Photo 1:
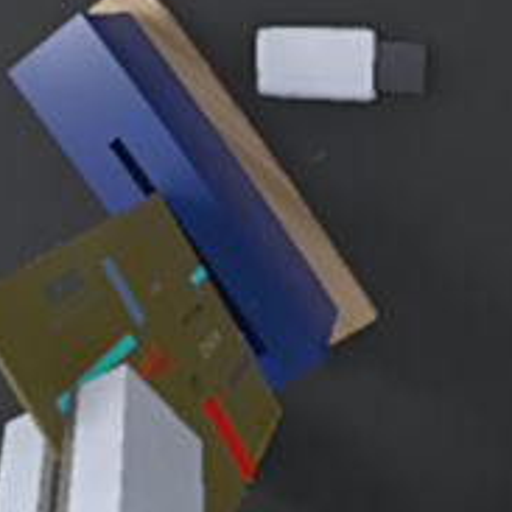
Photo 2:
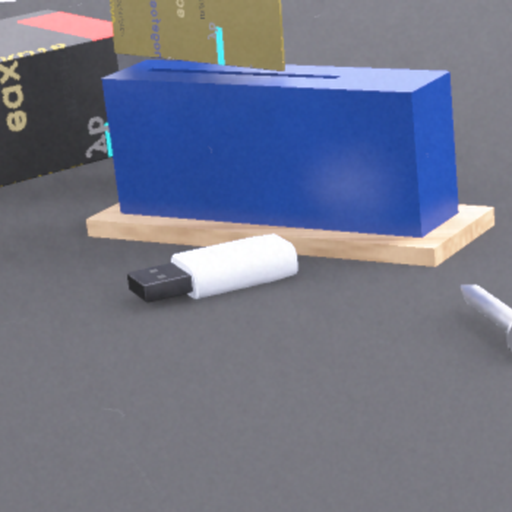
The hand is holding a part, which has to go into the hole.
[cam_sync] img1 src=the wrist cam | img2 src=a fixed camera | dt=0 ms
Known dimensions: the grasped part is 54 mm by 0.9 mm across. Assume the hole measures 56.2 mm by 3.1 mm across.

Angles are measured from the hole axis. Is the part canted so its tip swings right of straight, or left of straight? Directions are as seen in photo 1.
Right

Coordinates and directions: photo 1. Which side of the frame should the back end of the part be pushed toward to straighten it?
Right

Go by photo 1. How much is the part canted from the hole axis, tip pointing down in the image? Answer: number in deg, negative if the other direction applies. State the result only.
+1

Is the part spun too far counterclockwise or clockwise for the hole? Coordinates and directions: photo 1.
Clockwise

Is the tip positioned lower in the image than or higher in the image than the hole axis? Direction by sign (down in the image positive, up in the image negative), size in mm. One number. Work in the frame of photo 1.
+11

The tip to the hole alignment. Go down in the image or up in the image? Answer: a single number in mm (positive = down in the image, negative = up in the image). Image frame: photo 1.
-11
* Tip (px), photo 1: (220, 303)
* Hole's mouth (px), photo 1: (190, 248)
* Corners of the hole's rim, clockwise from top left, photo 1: (107, 144), (118, 136), (270, 352), (258, 359)
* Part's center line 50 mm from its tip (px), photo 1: (150, 384)
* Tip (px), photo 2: (198, 62)
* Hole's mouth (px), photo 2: (241, 73)
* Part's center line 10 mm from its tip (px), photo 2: (194, 22)
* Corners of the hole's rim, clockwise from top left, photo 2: (145, 70), (152, 68), (341, 75), (335, 78)
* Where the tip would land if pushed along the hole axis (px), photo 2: (199, 70)
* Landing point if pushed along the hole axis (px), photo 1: (222, 300)

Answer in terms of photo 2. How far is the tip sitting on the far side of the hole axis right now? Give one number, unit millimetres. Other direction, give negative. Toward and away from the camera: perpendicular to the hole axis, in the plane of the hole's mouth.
+8
